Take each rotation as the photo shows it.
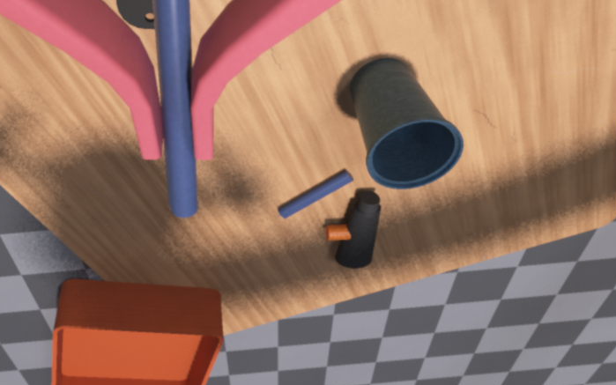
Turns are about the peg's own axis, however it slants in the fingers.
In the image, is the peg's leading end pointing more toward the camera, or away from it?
Away
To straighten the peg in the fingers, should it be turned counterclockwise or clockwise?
Clockwise
